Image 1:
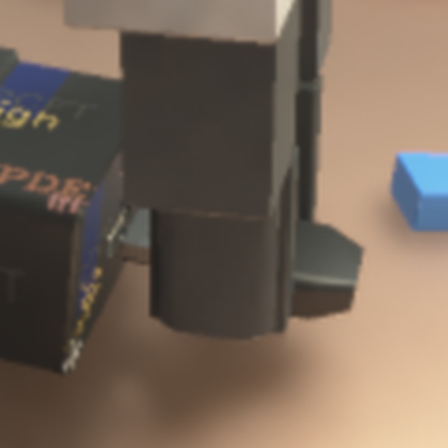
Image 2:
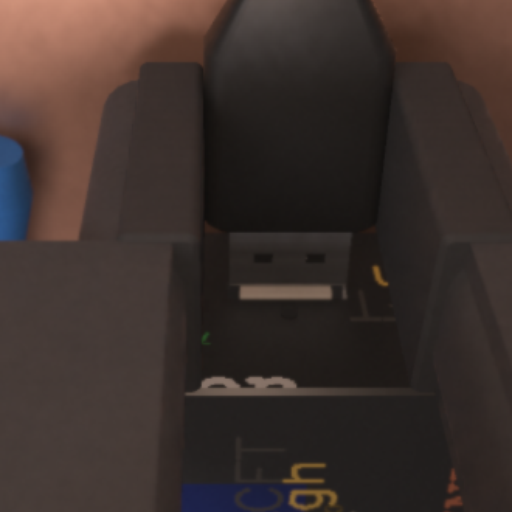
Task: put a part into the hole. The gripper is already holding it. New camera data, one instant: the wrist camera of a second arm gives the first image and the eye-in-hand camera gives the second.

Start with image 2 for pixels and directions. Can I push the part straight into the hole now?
Yes. It's lined up and straight, so push it straight in.
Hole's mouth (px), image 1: (120, 229)
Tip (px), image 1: (129, 232)
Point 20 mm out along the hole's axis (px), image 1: (243, 255)
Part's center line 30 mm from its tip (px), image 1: (316, 270)
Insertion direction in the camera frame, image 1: [-0.96, -0.18, 0.22]
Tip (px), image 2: (286, 274)
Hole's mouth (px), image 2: (285, 285)
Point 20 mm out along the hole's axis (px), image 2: (293, 145)
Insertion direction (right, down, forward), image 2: [0.00, 0.86, 0.50]
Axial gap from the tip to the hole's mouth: 1.6 mm
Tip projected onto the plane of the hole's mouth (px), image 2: (285, 284)
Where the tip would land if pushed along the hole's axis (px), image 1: (120, 230)
